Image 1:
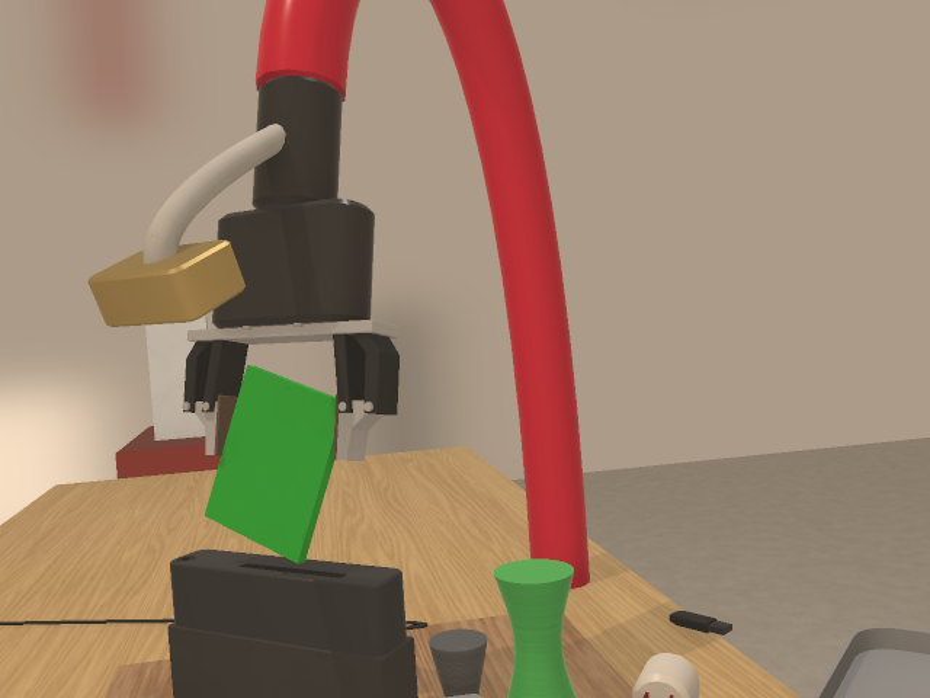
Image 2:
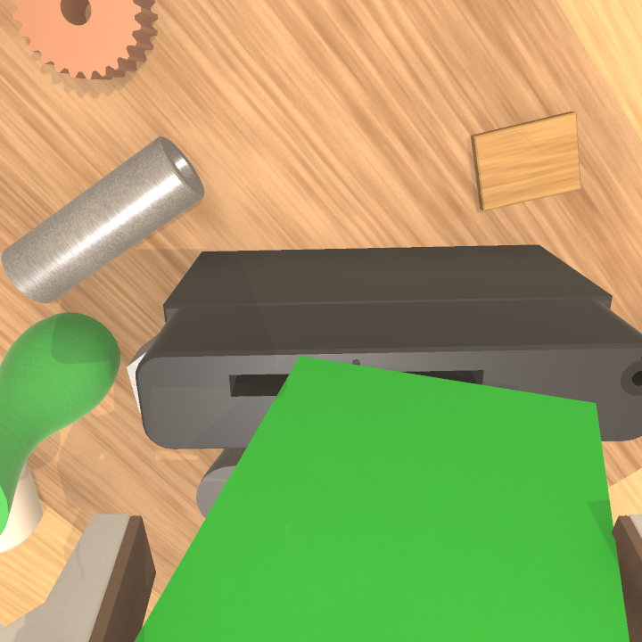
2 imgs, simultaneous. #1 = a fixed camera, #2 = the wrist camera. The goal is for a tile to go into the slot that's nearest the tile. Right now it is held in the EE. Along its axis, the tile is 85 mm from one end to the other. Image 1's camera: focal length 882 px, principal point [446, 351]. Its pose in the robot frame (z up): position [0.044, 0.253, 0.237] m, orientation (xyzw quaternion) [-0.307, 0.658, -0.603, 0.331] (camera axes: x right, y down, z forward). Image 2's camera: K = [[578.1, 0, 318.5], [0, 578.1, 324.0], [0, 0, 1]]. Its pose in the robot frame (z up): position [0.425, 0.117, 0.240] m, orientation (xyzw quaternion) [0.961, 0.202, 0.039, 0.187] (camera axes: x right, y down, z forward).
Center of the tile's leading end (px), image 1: [253, 538]
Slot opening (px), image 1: [291, 570]
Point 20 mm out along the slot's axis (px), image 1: [288, 532]
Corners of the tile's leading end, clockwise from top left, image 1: [204, 515], [212, 515], [304, 562], [297, 563]
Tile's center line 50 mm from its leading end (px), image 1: [279, 447]
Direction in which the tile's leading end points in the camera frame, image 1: [-0.28, 0.96, 0.05]
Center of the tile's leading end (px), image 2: [437, 388]
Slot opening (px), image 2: [356, 383]
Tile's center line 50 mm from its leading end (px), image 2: [396, 573]
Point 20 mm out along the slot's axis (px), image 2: [361, 423]
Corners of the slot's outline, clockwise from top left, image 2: [228, 374], [483, 370], [481, 392], [230, 396]
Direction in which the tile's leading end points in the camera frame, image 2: [0.30, -0.51, 0.80]
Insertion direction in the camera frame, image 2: [0.00, -0.37, 0.93]
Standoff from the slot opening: 17.7 mm
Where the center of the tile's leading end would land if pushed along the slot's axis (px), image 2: [424, 355]
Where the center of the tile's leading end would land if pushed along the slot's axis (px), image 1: [255, 571]
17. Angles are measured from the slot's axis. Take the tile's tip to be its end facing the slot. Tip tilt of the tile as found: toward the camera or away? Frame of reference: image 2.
As found, the tip is tilted 6° toward the camera.
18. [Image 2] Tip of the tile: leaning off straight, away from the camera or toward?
Toward
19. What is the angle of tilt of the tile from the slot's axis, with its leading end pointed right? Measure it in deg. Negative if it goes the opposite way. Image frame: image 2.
19
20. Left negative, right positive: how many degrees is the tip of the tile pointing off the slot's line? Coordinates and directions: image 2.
19°
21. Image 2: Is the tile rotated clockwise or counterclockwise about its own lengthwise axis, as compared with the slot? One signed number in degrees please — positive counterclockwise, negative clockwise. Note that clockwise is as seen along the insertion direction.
-1
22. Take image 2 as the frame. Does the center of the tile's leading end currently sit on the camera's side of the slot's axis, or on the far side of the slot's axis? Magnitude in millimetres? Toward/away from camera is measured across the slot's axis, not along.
Camera's side, 3.2 mm
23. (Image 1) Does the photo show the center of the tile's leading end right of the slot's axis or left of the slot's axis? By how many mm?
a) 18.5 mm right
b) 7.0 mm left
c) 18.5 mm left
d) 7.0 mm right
c
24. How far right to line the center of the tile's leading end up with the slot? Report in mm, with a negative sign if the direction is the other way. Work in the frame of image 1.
18.5
